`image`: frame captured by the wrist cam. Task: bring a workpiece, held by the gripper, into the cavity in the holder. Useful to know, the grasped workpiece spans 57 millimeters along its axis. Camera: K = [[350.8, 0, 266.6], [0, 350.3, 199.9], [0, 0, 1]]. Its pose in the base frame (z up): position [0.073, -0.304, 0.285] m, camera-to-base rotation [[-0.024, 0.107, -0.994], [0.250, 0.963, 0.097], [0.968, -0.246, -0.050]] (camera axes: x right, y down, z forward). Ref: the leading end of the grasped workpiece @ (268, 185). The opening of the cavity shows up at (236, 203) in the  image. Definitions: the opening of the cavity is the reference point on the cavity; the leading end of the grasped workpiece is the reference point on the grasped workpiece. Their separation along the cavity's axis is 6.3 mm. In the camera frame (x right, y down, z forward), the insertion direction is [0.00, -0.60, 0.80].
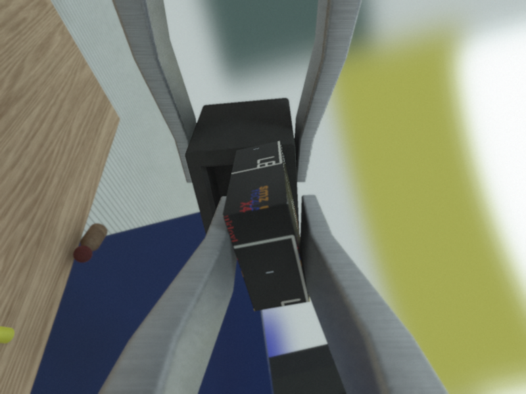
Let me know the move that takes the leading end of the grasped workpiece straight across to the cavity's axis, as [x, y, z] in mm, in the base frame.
[-7.6, 9.0, -18.9]

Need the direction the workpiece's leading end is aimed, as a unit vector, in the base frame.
[-0.93, -0.37, 0.07]

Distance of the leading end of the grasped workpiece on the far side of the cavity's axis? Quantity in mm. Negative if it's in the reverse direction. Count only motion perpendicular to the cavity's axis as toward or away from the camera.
-16.7

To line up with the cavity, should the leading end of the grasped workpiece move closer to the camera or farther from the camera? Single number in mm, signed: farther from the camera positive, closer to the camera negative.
16.7

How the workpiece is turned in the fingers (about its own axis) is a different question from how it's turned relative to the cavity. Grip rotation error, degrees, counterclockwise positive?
+12°

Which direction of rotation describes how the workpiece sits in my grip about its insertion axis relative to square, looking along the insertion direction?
Counterclockwise

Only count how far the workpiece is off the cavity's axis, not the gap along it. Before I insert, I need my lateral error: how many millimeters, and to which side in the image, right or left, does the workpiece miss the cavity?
14.7 mm, right

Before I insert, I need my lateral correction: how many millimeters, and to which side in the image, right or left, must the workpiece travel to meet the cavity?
14.7 mm, left

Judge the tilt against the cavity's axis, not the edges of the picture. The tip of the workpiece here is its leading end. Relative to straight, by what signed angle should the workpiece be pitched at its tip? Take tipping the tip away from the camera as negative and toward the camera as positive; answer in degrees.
+9°

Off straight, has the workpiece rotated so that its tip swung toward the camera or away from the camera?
Away from the camera

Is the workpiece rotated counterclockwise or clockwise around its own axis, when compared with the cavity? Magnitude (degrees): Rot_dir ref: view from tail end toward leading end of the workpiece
counterclockwise, 7 deg

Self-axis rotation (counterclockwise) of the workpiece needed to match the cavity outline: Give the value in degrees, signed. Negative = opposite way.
-7
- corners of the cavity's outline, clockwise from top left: (205, 169), (254, 165), (263, 234), (221, 237)
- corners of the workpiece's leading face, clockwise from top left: (236, 150), (280, 140), (297, 217), (257, 225)
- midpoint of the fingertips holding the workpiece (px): (268, 222)
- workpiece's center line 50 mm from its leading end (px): (269, 248)
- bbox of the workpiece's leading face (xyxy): [236, 140, 297, 225]
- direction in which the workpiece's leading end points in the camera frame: [0.00, -0.47, 0.88]
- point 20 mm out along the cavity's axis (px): (233, 230)
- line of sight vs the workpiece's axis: 25 deg
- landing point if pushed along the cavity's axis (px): (268, 178)
